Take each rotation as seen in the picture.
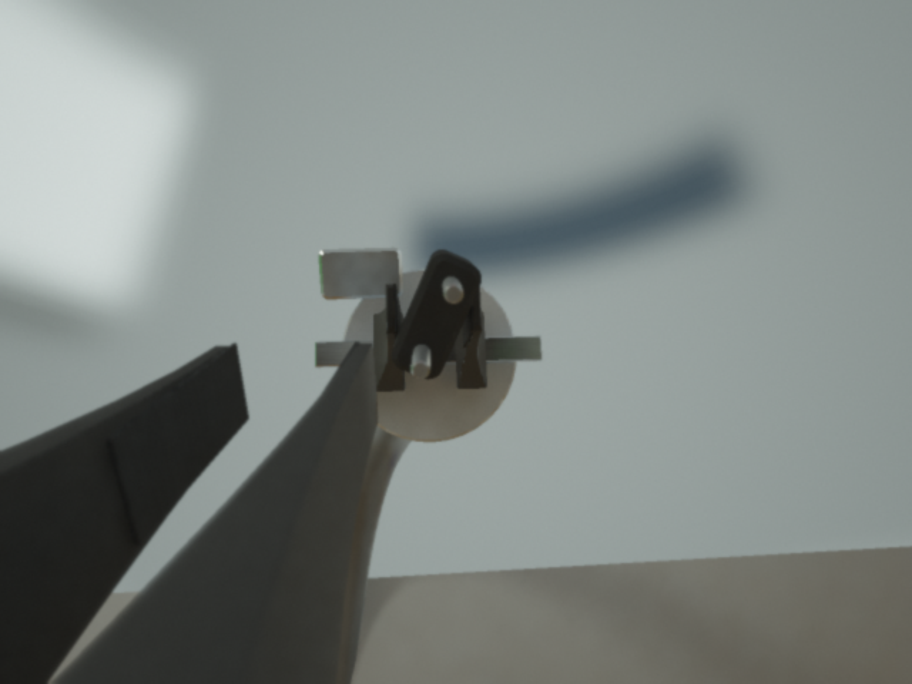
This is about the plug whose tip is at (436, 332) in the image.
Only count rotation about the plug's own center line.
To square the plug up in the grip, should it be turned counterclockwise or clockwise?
counterclockwise
